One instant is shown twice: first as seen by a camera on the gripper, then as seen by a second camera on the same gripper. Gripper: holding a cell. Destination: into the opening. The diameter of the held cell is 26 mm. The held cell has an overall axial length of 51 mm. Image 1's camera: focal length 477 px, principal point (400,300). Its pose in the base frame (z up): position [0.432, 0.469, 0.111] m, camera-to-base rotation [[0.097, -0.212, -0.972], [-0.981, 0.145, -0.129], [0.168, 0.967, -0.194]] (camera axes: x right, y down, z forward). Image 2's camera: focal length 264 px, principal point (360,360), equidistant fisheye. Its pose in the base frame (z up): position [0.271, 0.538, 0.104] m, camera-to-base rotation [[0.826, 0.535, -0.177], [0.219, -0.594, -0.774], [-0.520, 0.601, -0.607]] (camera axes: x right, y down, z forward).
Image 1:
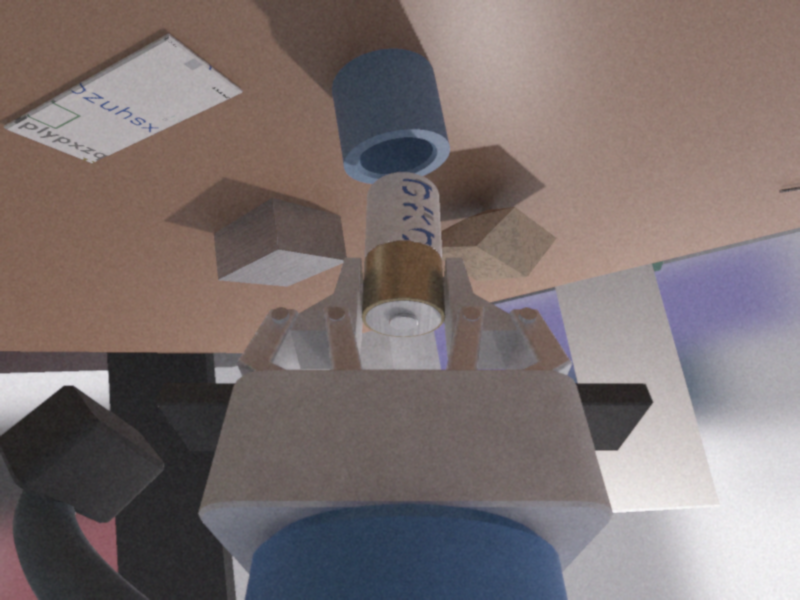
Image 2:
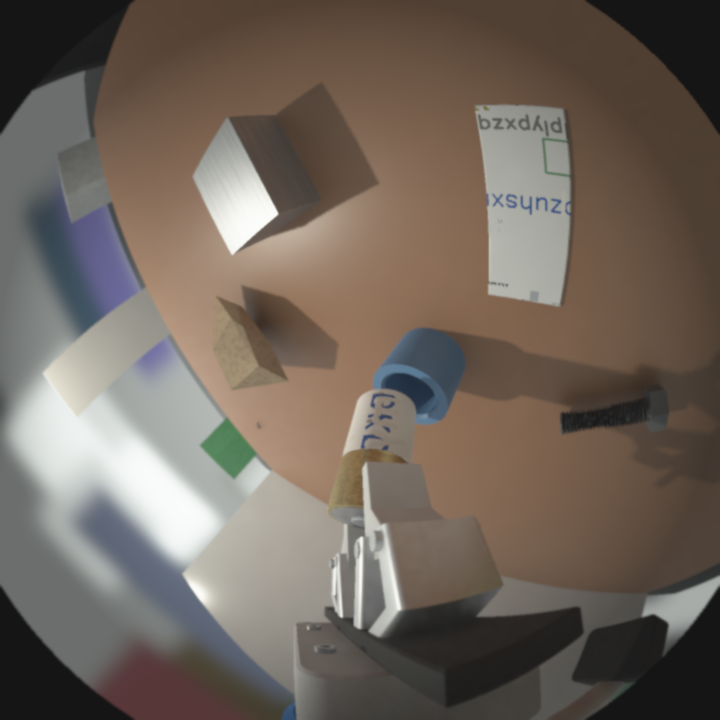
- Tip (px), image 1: (402,197)
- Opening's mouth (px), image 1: (397,159)
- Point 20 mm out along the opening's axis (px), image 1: (406,212)
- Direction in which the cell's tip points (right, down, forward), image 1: [0.00, -0.86, 0.50]
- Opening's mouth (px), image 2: (408,396)
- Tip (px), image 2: (386,409)
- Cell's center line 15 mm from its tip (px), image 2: (381,437)
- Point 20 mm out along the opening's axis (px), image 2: (388,429)
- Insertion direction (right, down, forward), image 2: [0.52, -0.60, 0.61]
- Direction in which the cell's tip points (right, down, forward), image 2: [0.19, -0.61, 0.77]
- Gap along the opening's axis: 12 mm
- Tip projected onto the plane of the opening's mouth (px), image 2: (398,391)
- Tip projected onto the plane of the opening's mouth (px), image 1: (397,167)
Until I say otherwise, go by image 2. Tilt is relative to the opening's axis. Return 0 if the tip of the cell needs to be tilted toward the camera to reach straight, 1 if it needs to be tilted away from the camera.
0
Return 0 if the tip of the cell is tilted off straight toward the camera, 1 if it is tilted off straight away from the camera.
1
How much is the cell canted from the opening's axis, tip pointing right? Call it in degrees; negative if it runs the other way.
-18
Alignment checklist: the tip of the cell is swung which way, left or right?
left
